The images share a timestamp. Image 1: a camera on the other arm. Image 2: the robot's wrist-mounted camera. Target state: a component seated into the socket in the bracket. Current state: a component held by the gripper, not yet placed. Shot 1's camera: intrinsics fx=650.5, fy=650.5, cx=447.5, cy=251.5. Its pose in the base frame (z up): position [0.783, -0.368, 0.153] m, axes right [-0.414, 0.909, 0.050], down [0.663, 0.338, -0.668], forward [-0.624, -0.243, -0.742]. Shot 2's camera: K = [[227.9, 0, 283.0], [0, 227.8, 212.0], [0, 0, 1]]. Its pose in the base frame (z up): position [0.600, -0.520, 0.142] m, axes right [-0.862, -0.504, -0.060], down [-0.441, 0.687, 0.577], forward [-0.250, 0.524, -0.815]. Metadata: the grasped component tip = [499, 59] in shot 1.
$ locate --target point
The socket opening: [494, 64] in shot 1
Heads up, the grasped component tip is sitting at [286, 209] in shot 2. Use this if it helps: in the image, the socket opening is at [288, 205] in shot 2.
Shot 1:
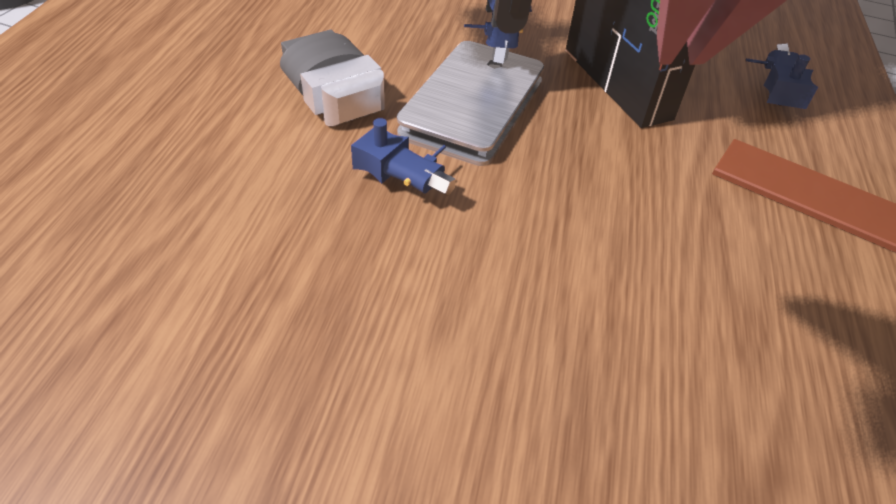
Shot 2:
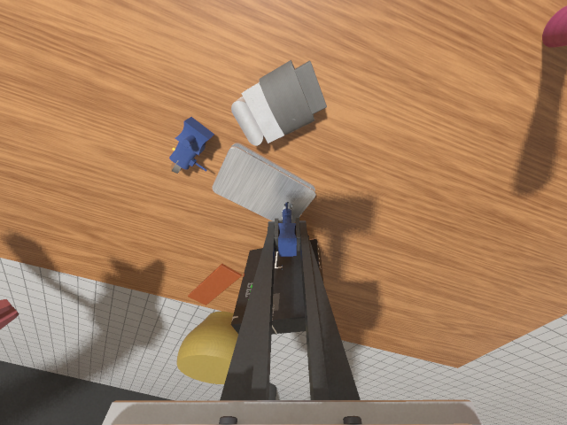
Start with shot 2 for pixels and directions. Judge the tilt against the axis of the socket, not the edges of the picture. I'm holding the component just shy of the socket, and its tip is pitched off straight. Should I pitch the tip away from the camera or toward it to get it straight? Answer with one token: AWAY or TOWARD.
AWAY
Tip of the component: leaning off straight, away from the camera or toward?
Toward
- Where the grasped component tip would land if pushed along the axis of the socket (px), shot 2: [287, 207]
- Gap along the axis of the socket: 2.6 mm
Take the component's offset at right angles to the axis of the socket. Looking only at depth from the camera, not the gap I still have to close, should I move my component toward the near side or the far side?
Toward the near side.
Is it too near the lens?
No
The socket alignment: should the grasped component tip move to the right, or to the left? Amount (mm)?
Right, 0.7 mm
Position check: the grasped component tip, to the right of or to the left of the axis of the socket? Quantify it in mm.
Left, 0.7 mm
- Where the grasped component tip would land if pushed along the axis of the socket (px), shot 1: [498, 65]
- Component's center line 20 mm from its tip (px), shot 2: [287, 229]
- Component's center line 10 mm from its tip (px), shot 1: [503, 36]
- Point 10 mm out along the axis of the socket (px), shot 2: [287, 214]
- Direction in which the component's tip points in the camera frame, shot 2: [0.00, -0.64, 0.77]
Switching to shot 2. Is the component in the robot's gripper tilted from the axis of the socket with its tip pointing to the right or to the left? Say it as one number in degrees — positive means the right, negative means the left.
-4
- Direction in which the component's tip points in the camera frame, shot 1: [-0.12, 0.71, 0.69]
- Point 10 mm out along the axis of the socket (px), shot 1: [497, 41]
